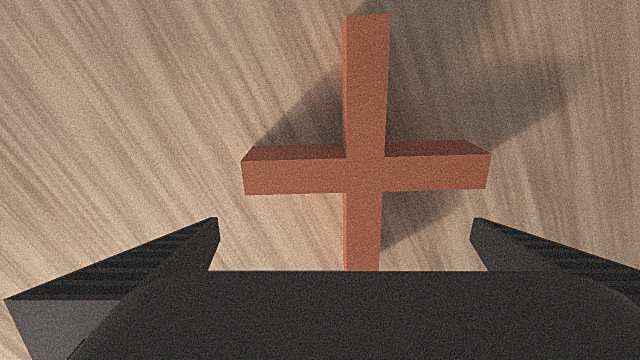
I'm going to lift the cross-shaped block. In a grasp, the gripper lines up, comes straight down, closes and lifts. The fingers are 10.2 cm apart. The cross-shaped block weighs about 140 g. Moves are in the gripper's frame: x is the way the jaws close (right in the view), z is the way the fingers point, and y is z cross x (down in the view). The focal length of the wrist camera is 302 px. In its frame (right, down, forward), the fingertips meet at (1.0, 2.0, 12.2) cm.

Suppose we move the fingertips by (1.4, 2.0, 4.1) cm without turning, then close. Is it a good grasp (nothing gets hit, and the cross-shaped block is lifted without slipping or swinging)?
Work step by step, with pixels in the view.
Open fingertips: (272, 221) and (456, 222)
Their height above the table: 3.3 cm
Way in: clear.
Between the pads: nothing. They close 0.2 cm short of it.
Answer: No
